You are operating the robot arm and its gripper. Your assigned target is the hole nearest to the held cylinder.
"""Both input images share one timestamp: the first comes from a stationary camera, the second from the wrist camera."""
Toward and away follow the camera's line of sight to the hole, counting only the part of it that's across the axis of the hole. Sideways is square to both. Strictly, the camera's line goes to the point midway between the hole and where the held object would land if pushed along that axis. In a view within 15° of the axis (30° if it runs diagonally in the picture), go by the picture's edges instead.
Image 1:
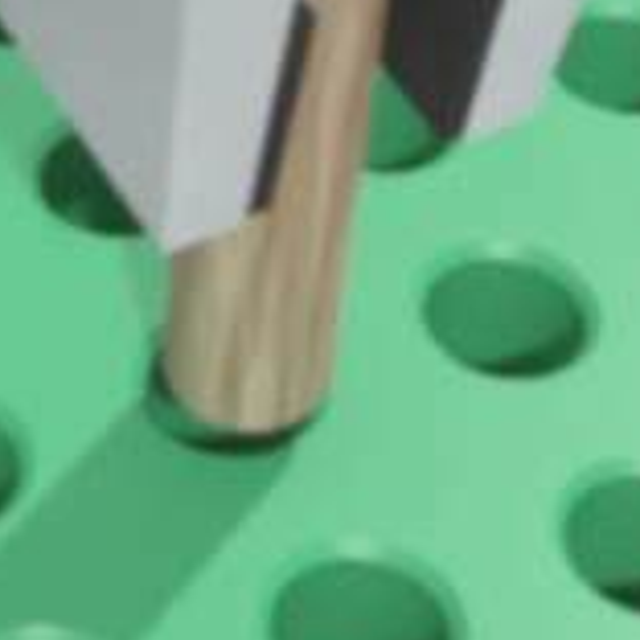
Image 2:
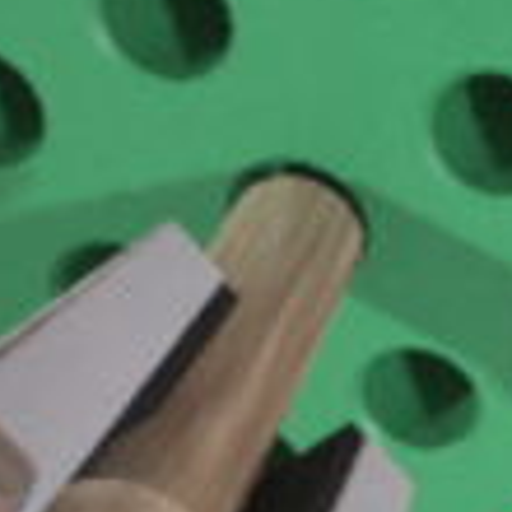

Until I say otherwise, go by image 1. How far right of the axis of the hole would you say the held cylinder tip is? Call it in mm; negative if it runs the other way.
1.2

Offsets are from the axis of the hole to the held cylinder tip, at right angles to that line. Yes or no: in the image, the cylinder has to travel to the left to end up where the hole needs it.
Yes

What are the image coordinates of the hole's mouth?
[230, 380]

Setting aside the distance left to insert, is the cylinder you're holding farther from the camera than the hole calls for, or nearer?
Nearer

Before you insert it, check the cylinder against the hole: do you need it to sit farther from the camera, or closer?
Farther

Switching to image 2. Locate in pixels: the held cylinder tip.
[301, 227]

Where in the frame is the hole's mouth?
[297, 224]

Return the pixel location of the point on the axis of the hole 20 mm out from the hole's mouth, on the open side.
[220, 319]

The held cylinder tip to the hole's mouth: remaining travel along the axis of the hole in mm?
2.7 mm

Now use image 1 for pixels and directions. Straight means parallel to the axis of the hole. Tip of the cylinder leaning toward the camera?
No

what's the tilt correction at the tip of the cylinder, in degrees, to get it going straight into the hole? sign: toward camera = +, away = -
+5°

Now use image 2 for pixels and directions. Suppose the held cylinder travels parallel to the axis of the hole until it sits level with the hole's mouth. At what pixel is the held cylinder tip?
[310, 215]

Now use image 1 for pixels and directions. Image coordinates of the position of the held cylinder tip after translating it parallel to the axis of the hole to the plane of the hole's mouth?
[243, 398]

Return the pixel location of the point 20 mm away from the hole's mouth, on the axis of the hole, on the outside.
[255, 192]

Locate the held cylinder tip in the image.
[247, 373]

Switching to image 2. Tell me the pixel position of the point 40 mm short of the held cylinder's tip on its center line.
[170, 463]
